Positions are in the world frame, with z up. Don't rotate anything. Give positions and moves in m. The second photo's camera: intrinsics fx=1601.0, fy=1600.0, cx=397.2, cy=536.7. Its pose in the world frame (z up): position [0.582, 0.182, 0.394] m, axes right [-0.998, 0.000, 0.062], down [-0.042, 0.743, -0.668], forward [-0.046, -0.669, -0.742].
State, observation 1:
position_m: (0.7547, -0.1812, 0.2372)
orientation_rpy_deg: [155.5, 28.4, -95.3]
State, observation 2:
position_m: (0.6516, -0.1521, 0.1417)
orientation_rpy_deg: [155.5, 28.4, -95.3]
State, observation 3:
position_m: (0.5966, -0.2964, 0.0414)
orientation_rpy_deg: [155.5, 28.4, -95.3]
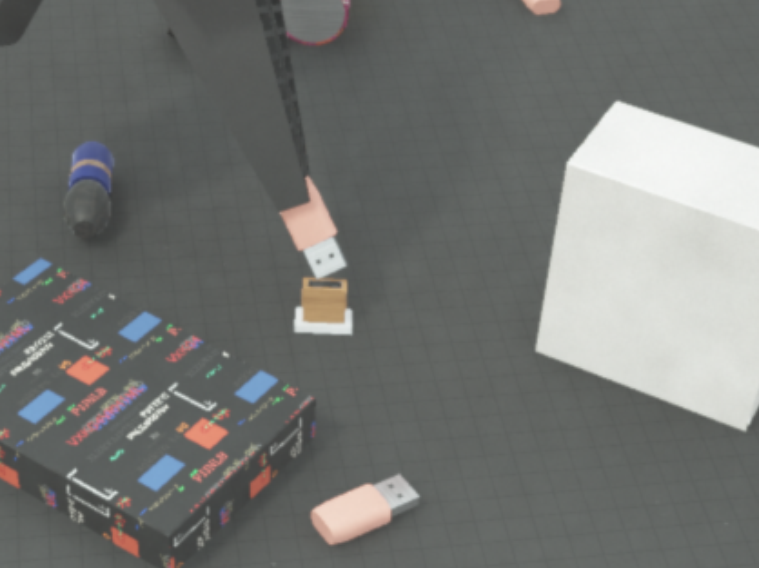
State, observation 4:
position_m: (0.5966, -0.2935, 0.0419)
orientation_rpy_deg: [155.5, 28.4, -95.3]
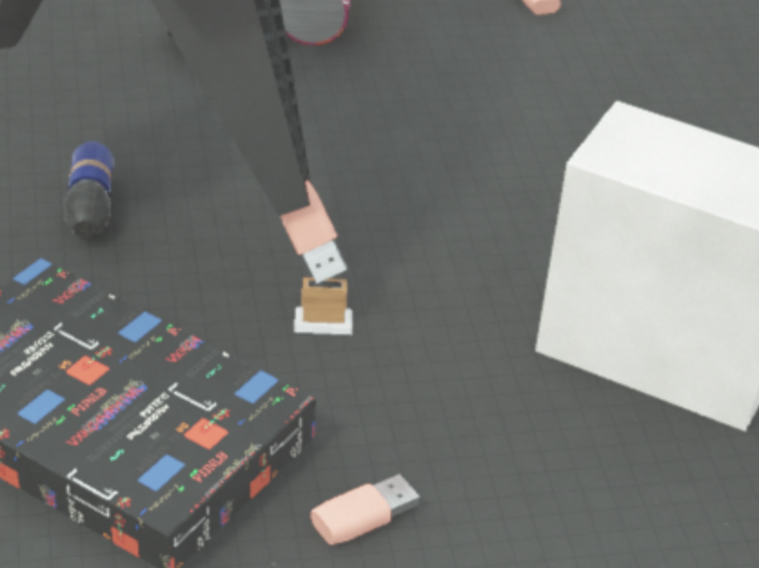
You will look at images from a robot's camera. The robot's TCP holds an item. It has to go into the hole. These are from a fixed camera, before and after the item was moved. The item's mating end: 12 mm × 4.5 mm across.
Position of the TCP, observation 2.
(0.6516, -0.1521, 0.1417)
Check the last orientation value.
[155.5, 28.4, -95.3]
